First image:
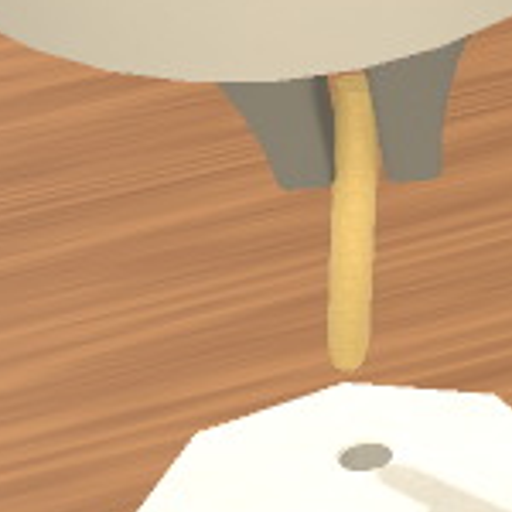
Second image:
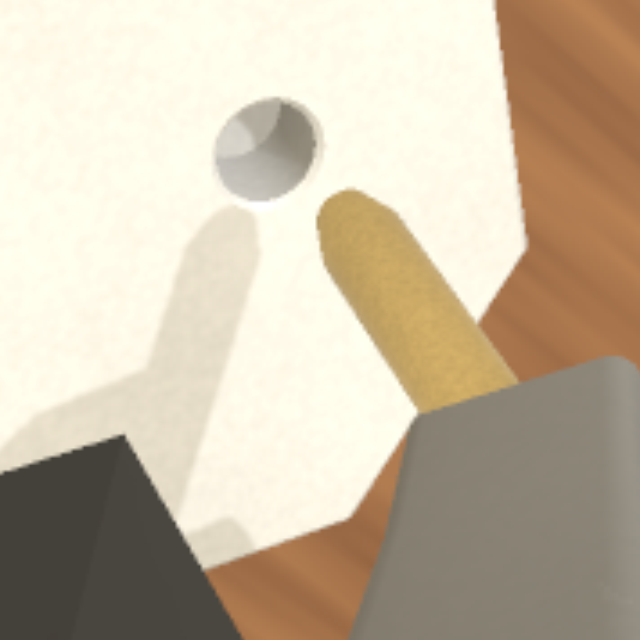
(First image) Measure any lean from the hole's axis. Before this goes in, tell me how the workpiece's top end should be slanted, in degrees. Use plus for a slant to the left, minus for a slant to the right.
+8°
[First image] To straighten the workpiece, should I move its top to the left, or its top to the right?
Top to the left
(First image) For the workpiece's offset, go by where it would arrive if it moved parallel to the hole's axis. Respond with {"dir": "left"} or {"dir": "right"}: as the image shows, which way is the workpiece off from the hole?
{"dir": "left"}
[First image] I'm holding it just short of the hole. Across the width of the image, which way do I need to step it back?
To the right.
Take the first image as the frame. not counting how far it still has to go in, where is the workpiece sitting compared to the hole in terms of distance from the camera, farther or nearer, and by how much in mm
farther, 1.2 mm
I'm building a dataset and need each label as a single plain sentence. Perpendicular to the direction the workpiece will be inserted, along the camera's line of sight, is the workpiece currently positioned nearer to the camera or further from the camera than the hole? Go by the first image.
It is positioned further from the camera.
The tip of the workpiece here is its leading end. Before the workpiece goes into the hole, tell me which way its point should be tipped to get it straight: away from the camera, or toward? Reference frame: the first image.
Toward
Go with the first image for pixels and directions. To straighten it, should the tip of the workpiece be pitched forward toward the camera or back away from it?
The tip should be pitched forward toward the camera.
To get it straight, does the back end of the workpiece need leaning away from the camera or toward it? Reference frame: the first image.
Away from the camera
